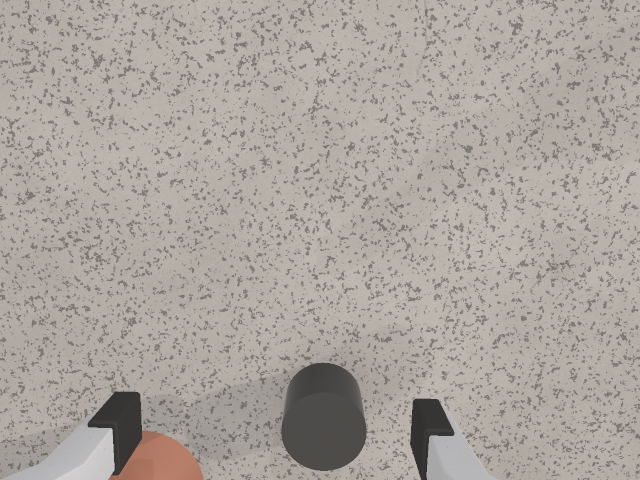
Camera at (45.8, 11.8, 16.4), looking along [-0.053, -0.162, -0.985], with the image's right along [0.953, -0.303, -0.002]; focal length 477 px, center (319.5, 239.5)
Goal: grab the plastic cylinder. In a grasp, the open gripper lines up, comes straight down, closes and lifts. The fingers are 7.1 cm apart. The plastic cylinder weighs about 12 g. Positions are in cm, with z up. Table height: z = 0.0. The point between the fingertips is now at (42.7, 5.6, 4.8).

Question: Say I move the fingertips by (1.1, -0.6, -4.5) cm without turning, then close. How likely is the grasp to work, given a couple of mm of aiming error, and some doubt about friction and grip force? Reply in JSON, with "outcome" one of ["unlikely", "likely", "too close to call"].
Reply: {"outcome": "unlikely"}
